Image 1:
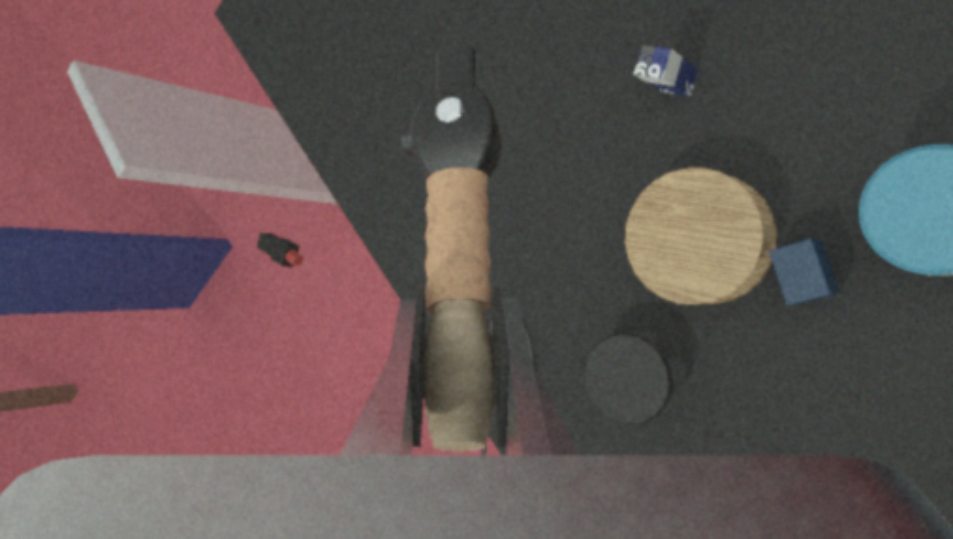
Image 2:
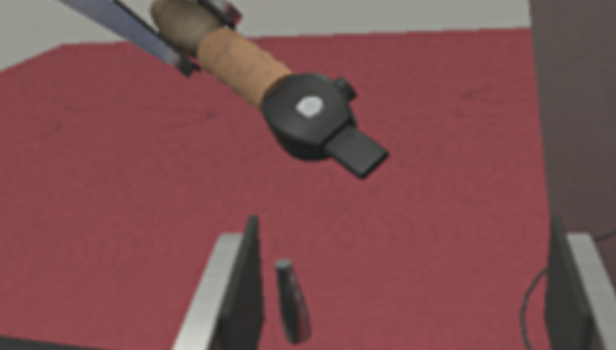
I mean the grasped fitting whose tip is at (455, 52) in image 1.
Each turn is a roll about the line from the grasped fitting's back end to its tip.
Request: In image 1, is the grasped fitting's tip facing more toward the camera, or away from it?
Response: Away

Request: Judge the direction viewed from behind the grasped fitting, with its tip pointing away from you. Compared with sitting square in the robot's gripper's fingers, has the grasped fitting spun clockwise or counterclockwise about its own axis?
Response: Counterclockwise

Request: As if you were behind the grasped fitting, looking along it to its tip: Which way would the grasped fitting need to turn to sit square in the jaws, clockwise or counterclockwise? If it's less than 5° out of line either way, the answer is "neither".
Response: Clockwise

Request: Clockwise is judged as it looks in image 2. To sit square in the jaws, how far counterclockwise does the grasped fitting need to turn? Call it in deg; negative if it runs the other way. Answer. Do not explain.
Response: 14

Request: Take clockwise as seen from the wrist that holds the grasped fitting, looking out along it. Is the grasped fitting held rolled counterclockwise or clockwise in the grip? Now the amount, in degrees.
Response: Counterclockwise, 14°
